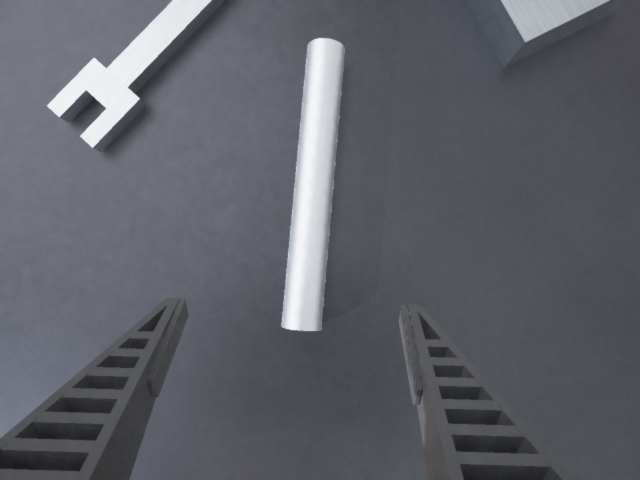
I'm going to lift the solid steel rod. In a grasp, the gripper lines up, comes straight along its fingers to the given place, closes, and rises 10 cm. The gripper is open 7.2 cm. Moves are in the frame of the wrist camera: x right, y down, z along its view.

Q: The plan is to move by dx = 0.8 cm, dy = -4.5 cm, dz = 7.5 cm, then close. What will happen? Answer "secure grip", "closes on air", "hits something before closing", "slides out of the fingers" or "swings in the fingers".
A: closes on air
